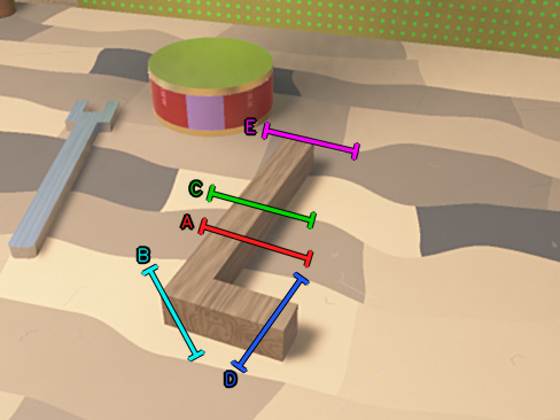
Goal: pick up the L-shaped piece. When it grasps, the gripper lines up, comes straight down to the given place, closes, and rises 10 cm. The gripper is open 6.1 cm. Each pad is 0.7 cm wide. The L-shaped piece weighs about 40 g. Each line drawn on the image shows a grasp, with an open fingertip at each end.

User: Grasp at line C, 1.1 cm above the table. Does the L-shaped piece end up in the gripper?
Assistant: Yes
